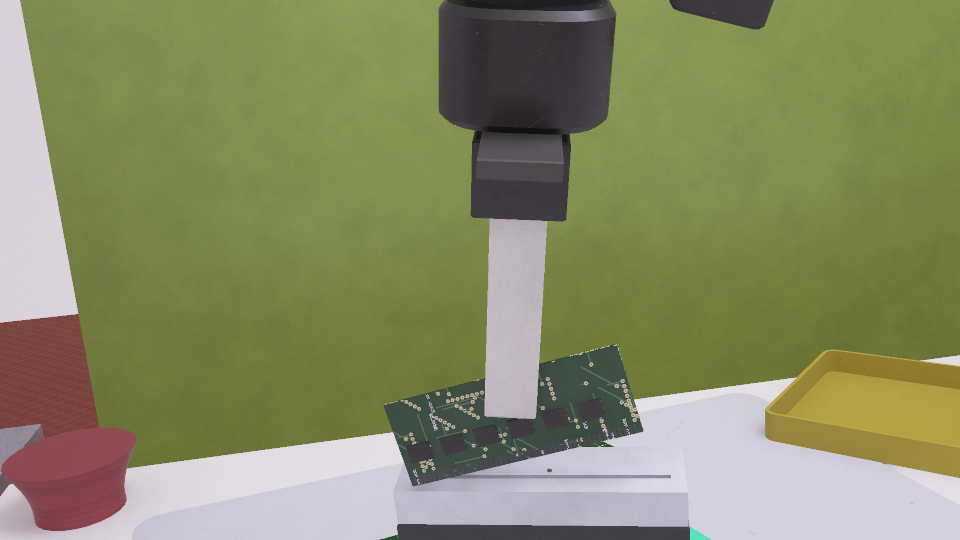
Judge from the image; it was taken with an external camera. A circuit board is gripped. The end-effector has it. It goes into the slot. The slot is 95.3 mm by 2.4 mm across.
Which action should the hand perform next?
Tilt the circuit board's rear end 13 degrees to the right and 10 degrees nearer to the camera, pivoting on its leading end. Shift the circuit board 9 mm to the right and 4 mm further from the camera. Then slide it straight in.

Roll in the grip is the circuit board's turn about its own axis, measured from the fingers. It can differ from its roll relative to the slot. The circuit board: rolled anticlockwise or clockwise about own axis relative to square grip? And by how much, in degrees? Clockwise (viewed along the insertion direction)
1 degree clockwise

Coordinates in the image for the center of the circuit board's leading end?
[525, 459]

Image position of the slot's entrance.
[548, 476]

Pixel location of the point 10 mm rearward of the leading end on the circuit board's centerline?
[517, 436]

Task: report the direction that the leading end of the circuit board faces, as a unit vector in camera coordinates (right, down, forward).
[0.31, 0.93, 0.18]

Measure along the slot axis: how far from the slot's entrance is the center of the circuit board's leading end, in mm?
12 mm

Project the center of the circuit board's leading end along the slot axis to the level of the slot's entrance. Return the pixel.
[527, 484]

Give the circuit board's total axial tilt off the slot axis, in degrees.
16
